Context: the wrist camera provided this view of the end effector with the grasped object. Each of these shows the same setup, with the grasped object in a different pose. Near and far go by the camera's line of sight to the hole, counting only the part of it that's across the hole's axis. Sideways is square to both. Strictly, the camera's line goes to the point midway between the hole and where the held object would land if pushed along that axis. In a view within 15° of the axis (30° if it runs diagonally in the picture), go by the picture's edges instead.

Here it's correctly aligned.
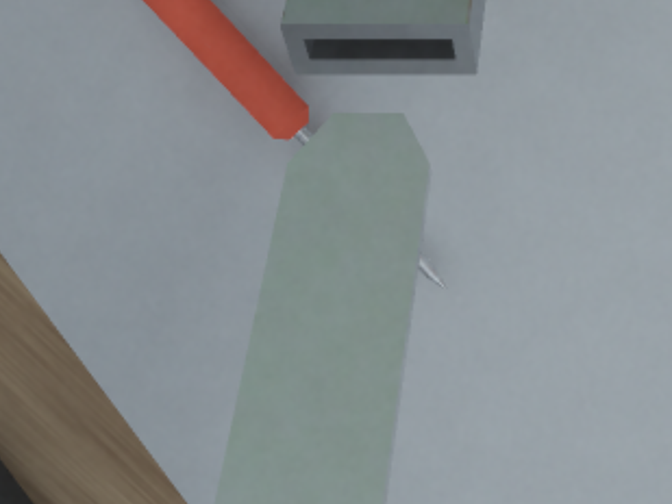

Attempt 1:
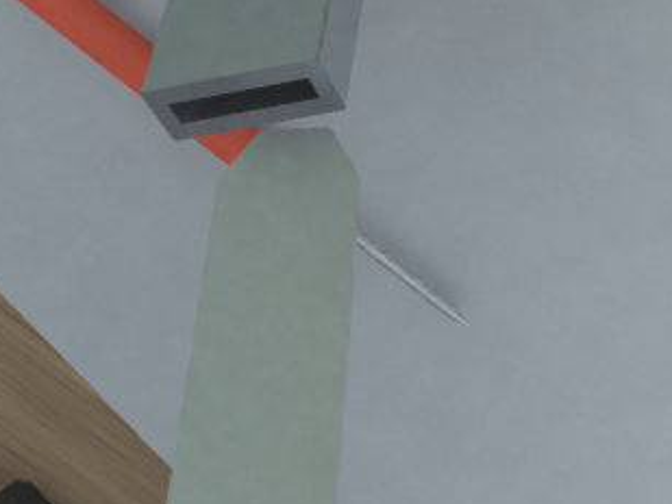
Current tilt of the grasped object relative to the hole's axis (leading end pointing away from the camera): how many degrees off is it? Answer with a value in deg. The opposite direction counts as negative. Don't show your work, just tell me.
+1.9
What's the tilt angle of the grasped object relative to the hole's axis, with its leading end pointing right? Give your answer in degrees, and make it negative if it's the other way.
-2.6

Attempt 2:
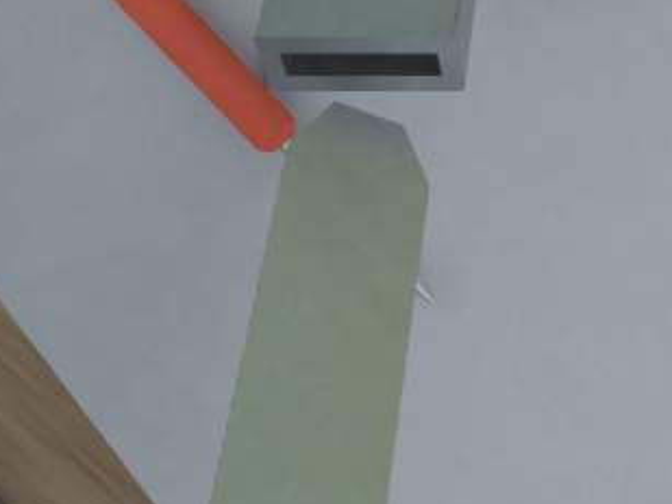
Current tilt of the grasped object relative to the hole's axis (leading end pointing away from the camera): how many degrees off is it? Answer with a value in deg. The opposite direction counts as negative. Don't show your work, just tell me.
0.0
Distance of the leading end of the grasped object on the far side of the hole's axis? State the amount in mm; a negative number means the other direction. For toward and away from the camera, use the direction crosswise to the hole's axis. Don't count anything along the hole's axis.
+5.3
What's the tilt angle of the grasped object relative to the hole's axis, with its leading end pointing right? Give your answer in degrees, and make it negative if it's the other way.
0.0

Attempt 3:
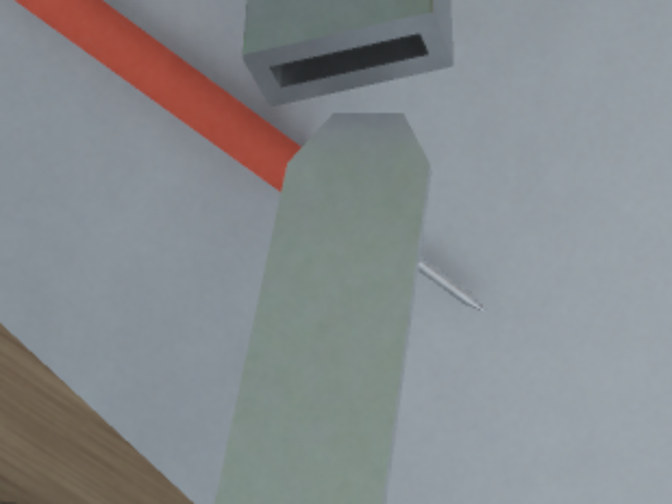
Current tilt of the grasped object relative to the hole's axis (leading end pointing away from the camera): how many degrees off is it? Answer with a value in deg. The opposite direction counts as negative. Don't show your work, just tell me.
-2.2
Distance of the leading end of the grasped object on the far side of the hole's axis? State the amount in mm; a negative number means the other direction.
+4.8
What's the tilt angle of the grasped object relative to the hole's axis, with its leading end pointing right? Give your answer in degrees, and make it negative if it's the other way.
+6.7

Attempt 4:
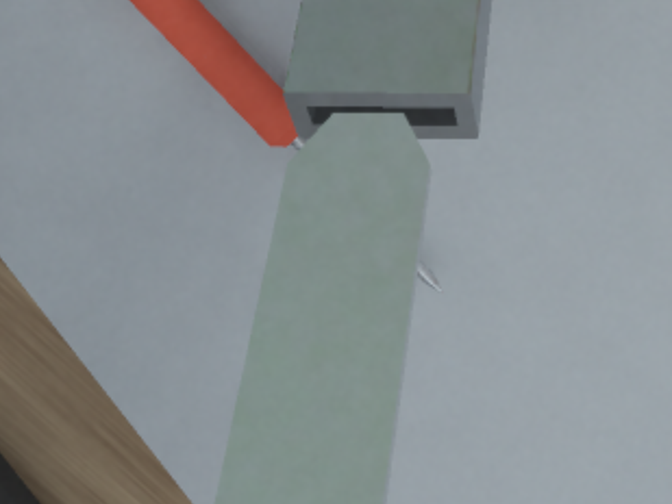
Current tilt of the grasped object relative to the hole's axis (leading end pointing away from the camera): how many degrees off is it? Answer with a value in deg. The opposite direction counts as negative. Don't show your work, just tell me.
+3.3
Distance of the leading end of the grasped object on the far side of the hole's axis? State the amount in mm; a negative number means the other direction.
-4.9
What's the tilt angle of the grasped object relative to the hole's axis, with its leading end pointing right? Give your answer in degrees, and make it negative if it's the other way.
+0.9

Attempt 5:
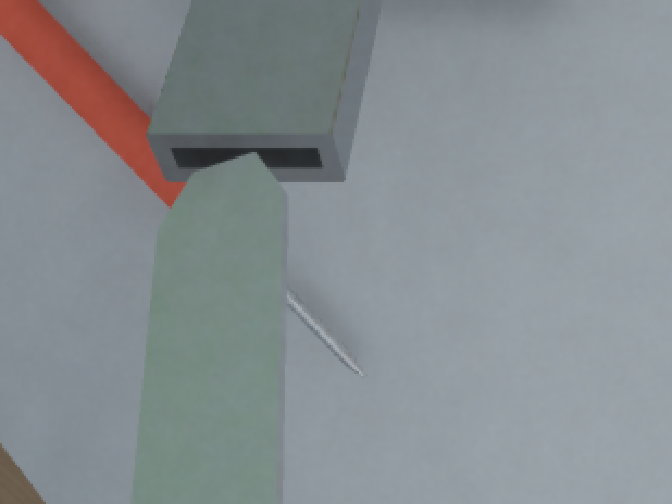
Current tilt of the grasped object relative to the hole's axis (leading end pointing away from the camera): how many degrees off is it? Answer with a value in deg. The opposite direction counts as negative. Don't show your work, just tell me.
+4.1
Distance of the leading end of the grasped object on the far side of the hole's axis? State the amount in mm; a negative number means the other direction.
-0.6
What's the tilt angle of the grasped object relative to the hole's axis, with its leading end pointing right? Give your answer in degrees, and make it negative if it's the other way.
-7.9

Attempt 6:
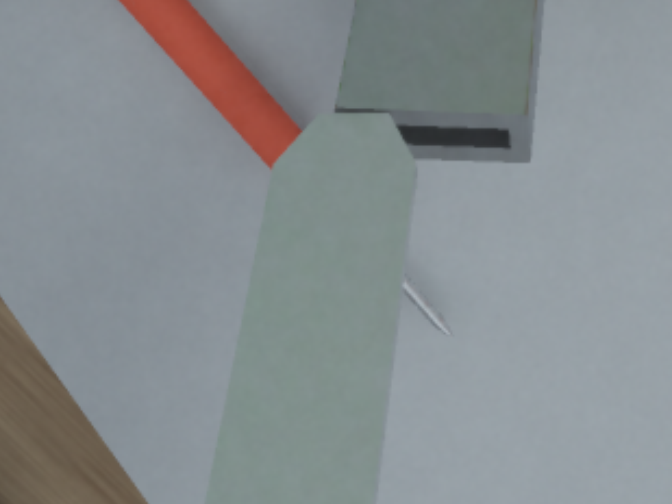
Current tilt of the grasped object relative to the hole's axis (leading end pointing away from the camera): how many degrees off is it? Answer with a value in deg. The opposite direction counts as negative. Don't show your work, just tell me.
+0.3
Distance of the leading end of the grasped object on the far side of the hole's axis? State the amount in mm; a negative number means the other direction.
-0.8
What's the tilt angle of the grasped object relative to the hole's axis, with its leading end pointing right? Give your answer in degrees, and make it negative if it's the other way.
-0.8

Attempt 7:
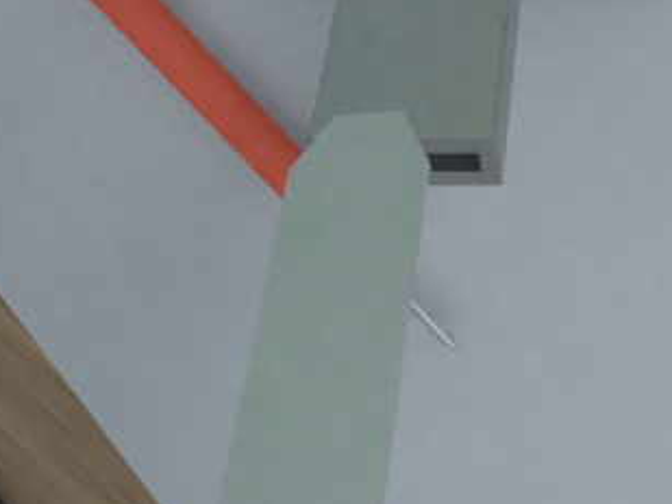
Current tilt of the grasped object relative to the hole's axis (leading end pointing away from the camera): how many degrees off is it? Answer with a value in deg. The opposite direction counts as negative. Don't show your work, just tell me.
0.0
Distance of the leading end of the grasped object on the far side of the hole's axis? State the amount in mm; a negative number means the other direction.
-6.1
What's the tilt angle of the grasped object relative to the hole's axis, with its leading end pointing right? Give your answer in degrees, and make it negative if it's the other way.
0.0
